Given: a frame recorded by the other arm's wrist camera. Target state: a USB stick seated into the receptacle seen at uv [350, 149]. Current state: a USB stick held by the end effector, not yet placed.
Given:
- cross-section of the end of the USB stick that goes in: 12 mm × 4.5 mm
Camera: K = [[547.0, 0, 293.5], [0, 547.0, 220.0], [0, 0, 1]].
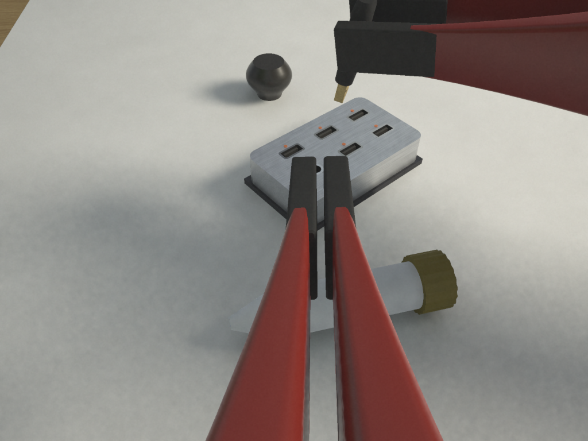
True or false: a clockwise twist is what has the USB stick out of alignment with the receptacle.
False

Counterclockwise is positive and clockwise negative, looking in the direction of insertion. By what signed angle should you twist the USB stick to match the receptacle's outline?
-32°

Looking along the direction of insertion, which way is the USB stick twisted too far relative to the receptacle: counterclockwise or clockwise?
counterclockwise

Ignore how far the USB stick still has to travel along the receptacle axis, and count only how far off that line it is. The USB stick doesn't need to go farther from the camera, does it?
Yes, it does.

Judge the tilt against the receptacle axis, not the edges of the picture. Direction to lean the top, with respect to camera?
Away from the camera.

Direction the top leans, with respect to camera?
Toward the camera.

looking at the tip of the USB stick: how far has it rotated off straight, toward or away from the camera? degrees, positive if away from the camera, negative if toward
+6°

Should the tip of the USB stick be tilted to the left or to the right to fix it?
The tip should be tilted to the right.

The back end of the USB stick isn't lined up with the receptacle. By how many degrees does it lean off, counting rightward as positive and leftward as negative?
+8°

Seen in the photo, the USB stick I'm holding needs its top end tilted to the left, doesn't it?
Yes

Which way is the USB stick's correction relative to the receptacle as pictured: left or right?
Right

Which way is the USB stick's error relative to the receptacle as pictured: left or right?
Left

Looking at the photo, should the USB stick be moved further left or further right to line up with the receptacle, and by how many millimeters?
Further right, 7.5 mm
